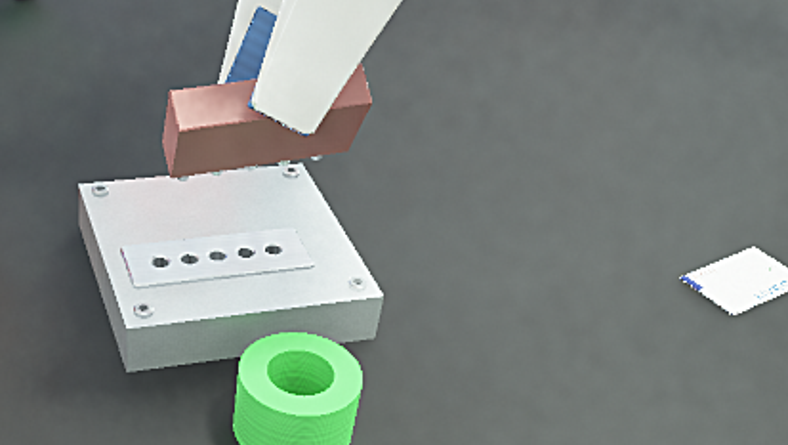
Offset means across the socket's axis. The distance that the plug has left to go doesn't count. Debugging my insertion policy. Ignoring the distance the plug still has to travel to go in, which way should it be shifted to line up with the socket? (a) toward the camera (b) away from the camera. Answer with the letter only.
b
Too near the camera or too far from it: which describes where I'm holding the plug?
Too near the camera.
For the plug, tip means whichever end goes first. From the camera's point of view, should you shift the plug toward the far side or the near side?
The far side
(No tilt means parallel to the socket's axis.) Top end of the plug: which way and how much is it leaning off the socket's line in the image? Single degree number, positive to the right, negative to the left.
5.4°
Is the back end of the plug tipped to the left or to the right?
right
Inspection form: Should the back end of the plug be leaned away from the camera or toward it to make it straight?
The back end should be leaned 32.9° away from the camera.
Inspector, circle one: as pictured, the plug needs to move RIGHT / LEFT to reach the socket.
Left
